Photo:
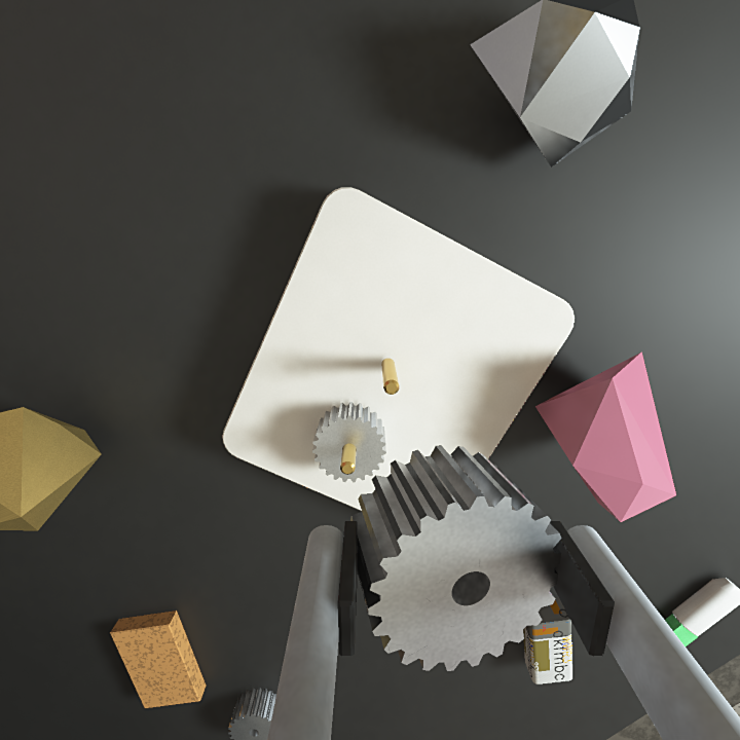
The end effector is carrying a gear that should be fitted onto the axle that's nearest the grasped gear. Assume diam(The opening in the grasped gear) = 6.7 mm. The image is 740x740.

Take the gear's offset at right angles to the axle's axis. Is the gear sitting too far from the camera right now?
No

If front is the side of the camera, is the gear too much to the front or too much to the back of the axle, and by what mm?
Too much to the front, 2 mm.

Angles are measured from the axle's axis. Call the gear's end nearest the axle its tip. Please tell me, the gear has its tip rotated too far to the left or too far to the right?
Too far to the left.

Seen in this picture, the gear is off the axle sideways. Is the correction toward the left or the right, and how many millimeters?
Toward the left, 4 mm

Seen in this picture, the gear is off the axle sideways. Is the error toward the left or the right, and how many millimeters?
Toward the right, 4 mm
